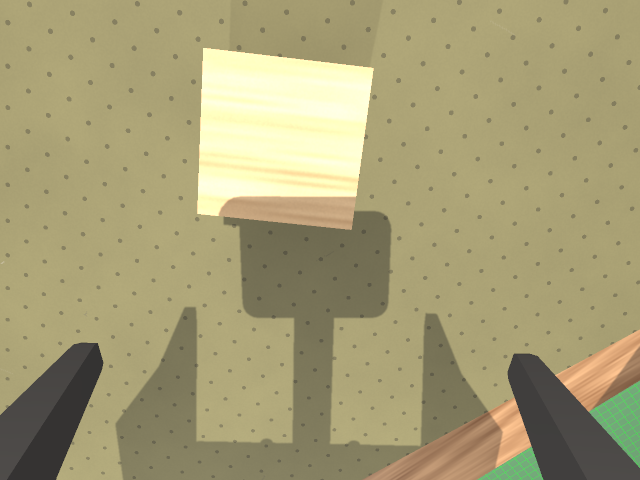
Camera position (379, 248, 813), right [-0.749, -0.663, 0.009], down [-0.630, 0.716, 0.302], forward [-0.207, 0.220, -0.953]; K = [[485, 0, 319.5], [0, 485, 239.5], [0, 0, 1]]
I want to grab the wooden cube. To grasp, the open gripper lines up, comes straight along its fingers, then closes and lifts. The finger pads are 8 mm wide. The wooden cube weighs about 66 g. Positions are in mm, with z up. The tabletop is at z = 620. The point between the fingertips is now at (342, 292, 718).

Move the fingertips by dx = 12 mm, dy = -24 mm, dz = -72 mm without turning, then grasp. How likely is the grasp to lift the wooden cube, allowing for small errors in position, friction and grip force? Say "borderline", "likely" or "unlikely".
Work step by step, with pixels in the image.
Open fingertips: (198, 176) and (460, 184)
Their height above the table: 26 mm
Way in: clear.
The fingers overlap it by 23 mm from their tips.
Width at the pads: 48 mm
Once gripped, the pads press on it head-on.
Weight: about 66 g
Center of mass: (286, 136)
The pads can hold that.
Answer: likely

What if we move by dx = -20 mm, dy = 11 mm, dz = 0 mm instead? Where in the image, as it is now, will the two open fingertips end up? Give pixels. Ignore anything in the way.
(143, 434) and (529, 442)

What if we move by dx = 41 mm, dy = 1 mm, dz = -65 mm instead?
(76, 178) and (351, 187)
